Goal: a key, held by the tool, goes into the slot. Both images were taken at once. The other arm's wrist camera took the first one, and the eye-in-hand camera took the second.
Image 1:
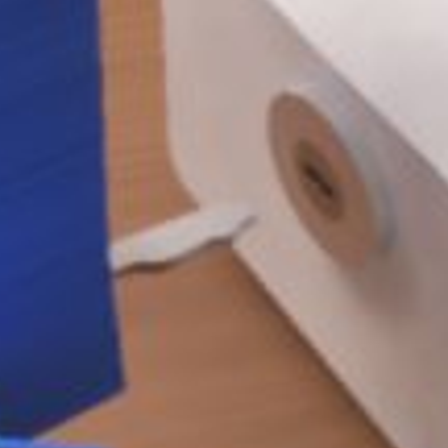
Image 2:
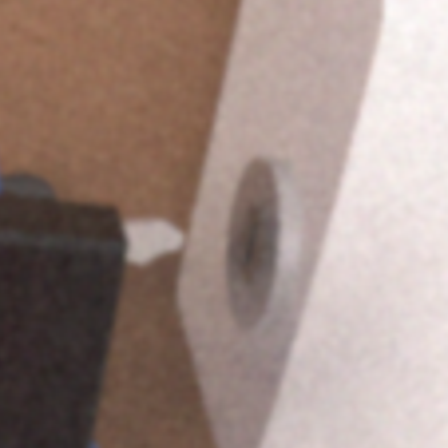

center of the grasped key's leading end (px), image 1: (252, 214)
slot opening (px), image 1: (319, 181)
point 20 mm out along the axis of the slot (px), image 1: (199, 239)
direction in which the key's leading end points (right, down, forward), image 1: [0.80, -0.22, 0.55]
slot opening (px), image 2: (251, 243)
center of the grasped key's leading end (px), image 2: (179, 238)
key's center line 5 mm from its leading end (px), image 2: (148, 241)
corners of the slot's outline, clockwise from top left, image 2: (255, 220), (258, 228), (247, 266), (244, 259)
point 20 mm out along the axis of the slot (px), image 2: (123, 234)
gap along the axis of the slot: 11.4 mm
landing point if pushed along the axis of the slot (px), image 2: (251, 243)
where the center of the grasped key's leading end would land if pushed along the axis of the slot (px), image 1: (319, 181)
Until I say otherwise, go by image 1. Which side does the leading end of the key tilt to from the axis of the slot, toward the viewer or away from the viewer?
away
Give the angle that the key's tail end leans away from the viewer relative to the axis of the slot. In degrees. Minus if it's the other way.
-11
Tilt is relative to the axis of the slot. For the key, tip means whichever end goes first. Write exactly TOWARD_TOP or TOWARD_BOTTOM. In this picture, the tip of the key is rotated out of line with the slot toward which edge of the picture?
TOWARD_BOTTOM
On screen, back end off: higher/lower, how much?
Higher, 4°
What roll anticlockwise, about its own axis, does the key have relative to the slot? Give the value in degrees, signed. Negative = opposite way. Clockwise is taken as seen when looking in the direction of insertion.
8
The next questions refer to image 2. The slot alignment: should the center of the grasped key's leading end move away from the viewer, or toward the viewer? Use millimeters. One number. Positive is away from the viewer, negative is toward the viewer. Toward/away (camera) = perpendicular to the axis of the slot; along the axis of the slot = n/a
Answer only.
-0.1
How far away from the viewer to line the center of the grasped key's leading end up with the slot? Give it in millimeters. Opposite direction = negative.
-0.1
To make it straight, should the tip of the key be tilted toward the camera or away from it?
The tip should be tilted 8° toward the camera.
